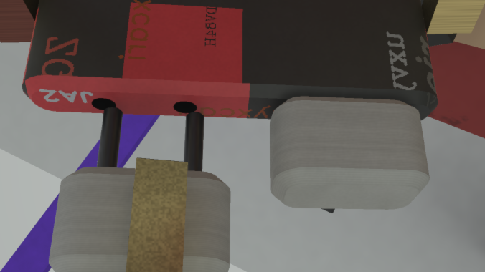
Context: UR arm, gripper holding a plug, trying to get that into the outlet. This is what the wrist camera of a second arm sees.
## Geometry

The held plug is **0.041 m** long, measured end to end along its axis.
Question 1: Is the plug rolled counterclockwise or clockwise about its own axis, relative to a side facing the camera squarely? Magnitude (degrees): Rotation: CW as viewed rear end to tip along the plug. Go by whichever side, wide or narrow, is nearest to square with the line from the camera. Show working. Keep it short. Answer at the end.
Across its tip, its midline runs from [104, 109] to [203, 115]
Square to the camera, that would run from [104, 108] to [203, 117]
So it's rolled about 4° counterclockwise
Answer: 4° counterclockwise

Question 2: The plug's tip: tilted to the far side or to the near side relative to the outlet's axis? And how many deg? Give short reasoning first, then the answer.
Tip at [154, 112]
10 mm back along its center line: [151, 150]
If it were straight, that would be at [151, 150]
The difference has a component of 0.0 px to the near side
At about 1.94 px/mm, that's 0.0 / 1.94 = 0.0 mm
Its rear end leans asin(0.0 / 10) = 0° that way
Answer: 0°

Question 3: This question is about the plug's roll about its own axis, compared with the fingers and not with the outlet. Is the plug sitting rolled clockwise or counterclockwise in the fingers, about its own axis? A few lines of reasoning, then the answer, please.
Across its tip, its midline runs from [104, 109] to [203, 115]
Square in the fingers, that would run from [104, 107] to [203, 117]
So it's rolled about 6° counterclockwise
Answer: counterclockwise

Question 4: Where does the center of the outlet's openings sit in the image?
[144, 105]

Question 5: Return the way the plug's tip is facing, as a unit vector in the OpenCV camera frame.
[-0.03, -0.89, 0.45]

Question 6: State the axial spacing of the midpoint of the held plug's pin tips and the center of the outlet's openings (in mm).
1.8

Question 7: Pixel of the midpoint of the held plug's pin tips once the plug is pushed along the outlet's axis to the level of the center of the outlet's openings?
[155, 106]
